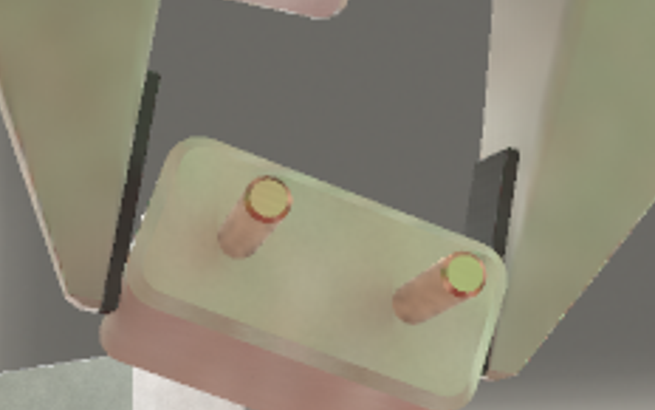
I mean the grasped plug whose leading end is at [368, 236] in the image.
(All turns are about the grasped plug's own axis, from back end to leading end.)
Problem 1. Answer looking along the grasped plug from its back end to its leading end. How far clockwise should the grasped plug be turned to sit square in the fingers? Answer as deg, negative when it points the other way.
10.4
